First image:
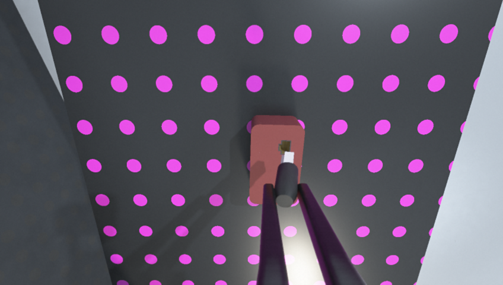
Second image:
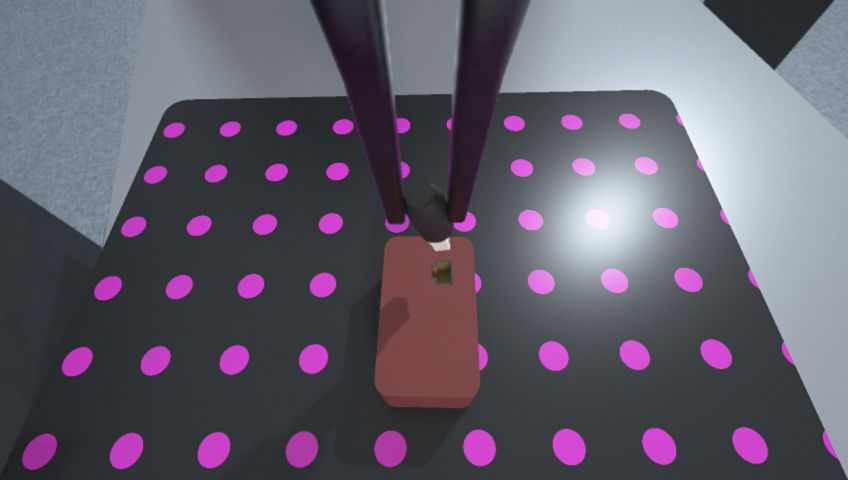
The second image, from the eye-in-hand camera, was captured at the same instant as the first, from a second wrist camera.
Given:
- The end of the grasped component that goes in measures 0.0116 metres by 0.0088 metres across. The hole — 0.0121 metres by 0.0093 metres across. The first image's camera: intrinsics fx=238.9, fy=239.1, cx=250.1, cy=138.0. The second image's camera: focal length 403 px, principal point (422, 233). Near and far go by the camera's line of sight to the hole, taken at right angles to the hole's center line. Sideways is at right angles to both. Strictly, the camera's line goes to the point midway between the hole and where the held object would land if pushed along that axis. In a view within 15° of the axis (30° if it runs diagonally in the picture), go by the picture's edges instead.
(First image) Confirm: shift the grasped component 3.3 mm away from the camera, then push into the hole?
Not yet. Swing the grasped component's tail end 14 degrees right and 6 degrees towards the camera, pivoting on its tip. Turn it 2 degrees clockwise, as seen from its tail end. Then make that move, and push it straight in.

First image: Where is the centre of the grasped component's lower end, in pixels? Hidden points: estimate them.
(289, 158)

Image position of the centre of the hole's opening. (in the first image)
(285, 147)

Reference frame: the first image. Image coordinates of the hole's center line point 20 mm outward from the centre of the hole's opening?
(289, 156)

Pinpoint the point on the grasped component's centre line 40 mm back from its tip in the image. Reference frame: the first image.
(285, 194)

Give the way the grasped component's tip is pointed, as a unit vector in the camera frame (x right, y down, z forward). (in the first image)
[0.20, -0.49, 0.85]

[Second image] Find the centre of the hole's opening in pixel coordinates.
(444, 272)

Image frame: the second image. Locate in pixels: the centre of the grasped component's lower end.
(442, 238)

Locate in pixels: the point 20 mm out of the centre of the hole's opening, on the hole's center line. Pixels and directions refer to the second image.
(445, 253)

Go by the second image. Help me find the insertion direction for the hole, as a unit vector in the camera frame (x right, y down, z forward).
[0.02, 0.51, 0.86]

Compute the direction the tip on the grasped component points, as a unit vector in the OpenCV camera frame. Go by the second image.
[0.21, 0.33, 0.92]

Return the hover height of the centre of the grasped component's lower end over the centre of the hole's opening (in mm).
29.6 mm

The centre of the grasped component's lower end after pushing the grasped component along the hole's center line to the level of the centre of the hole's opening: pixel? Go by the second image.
(440, 266)

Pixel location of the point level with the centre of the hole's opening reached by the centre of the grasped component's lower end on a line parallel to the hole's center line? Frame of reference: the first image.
(284, 144)
